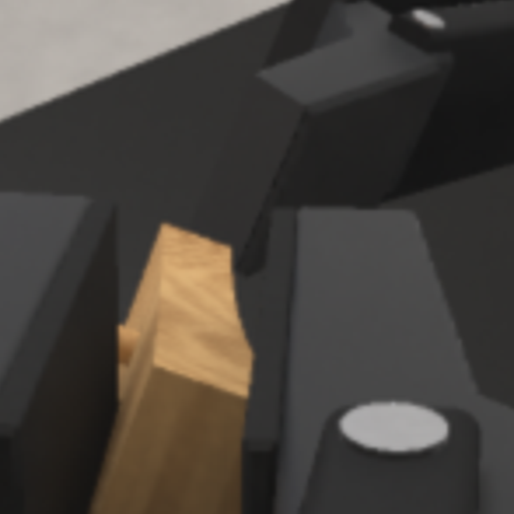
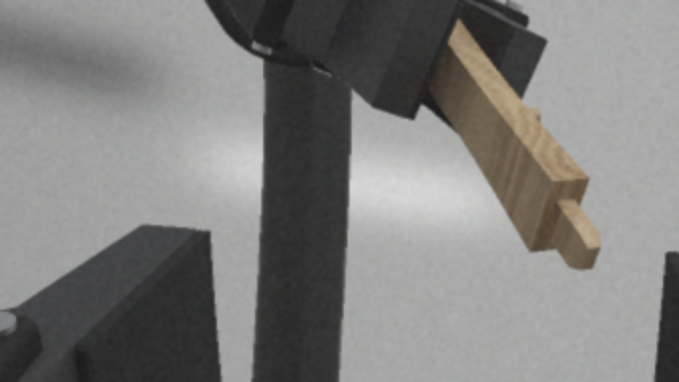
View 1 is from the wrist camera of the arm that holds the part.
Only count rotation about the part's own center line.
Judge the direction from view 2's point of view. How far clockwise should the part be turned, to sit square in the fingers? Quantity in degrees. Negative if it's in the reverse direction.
18.3
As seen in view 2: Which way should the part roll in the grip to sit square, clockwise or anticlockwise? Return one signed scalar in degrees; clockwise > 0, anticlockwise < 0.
18.3
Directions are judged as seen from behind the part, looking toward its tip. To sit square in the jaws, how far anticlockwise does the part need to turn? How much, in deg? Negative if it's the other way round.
18.3
